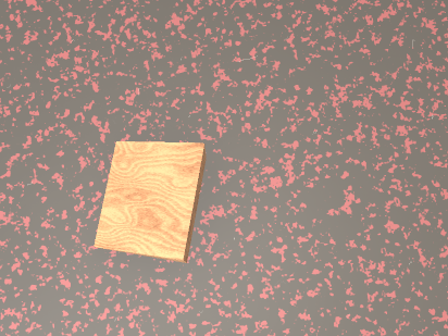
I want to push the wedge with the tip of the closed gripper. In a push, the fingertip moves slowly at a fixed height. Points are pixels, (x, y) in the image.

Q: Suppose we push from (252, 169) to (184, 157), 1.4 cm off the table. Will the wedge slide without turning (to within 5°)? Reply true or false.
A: false
